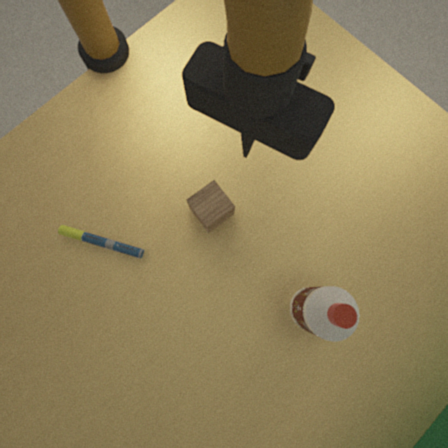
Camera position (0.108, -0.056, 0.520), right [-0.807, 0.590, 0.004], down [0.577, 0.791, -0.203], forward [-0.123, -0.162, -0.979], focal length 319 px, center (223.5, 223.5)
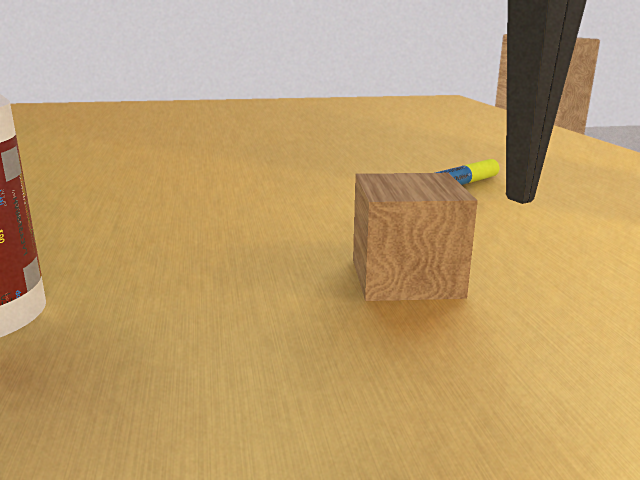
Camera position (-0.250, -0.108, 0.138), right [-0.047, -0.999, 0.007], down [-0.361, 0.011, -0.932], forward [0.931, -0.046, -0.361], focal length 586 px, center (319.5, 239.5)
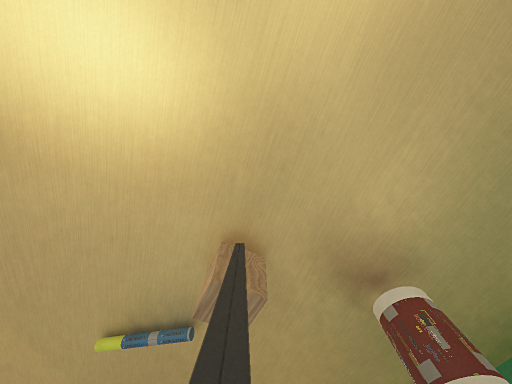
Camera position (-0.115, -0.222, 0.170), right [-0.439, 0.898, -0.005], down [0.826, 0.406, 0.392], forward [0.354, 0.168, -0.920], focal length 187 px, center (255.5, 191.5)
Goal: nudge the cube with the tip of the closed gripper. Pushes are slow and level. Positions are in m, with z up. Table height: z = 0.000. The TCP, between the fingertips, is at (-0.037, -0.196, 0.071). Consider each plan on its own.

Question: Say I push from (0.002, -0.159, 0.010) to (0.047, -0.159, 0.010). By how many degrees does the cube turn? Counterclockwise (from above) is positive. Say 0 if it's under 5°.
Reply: -30

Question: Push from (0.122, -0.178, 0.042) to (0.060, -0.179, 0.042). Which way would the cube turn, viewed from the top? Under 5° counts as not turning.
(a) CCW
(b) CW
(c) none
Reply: b

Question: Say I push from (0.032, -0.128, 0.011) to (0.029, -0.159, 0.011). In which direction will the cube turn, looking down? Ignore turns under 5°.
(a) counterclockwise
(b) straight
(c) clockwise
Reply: a
